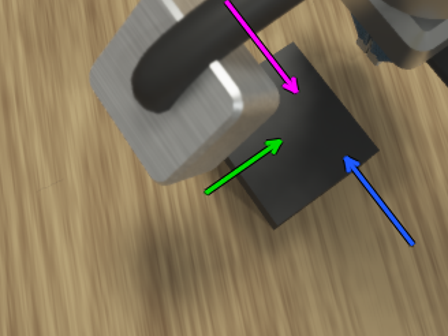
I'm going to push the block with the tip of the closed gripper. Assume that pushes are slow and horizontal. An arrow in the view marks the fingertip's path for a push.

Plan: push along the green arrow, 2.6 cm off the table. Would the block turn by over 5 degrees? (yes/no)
no
